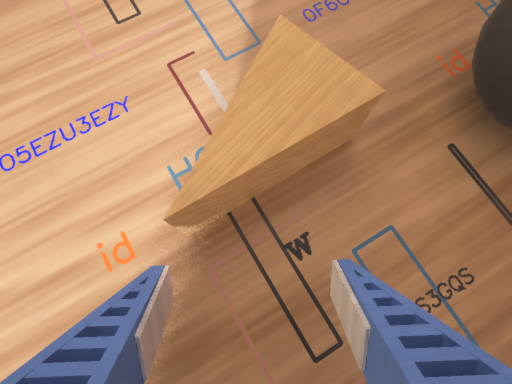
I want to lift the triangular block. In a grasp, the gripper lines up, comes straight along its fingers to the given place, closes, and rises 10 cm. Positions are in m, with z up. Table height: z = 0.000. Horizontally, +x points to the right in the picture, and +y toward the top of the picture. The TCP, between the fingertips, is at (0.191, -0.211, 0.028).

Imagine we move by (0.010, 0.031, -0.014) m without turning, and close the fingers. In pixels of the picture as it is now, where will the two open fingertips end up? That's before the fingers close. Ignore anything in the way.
(211, 200) and (342, 196)

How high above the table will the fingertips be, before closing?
0.014 m

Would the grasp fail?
Yes.
